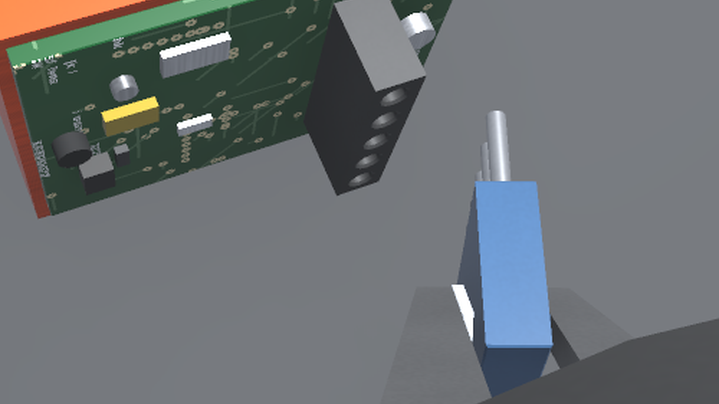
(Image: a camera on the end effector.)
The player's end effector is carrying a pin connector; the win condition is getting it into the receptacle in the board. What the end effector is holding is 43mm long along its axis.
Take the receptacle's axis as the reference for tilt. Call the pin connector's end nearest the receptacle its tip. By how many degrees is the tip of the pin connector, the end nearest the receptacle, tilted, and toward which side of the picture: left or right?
19° to the right
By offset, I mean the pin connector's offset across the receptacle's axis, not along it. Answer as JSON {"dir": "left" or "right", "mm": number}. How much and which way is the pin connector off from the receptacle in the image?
{"dir": "right", "mm": 13.9}
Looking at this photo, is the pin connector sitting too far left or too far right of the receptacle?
It's sitting too far right.
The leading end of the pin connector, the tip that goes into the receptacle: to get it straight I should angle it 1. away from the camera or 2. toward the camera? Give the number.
2
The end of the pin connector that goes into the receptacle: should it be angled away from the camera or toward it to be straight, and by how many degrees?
Toward the camera, 21°
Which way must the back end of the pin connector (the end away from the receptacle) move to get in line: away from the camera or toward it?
Away from the camera
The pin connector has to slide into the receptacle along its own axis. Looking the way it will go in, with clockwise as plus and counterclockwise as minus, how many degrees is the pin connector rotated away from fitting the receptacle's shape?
-7°
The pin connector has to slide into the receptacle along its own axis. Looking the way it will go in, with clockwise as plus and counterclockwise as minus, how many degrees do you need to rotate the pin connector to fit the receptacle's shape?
+7°
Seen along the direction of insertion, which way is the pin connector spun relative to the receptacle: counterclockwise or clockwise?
It's spun counterclockwise.
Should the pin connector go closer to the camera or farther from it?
Closer
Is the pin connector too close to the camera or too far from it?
Too far
